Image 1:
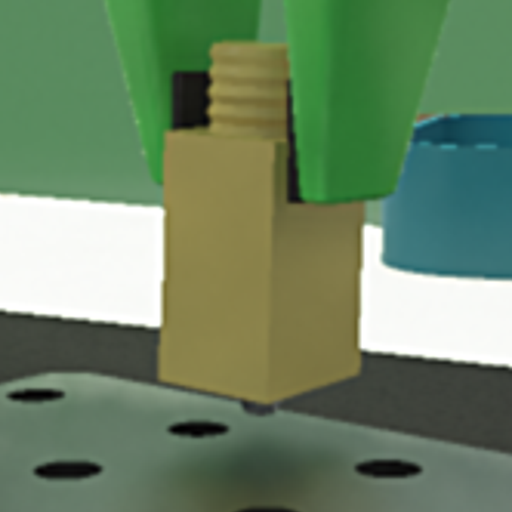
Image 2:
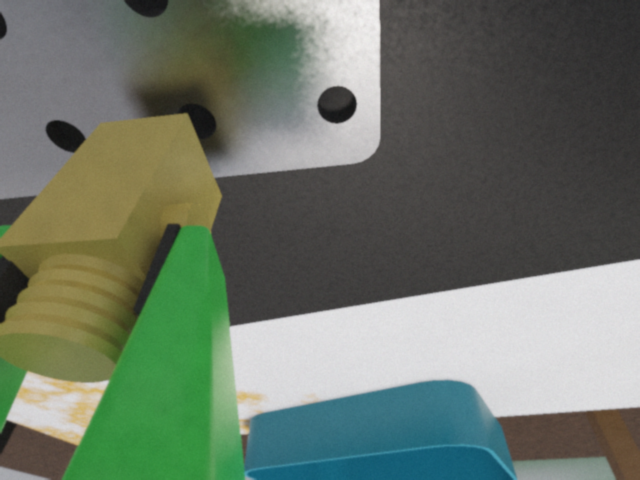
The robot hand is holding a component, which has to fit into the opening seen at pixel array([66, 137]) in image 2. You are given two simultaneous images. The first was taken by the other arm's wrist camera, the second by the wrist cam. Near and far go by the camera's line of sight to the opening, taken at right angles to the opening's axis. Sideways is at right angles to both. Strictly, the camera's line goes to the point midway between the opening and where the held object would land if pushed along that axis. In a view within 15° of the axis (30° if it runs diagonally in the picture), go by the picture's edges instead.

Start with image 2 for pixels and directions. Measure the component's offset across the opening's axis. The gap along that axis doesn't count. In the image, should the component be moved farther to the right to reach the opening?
No
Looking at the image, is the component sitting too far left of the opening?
No
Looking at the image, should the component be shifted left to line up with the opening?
Yes
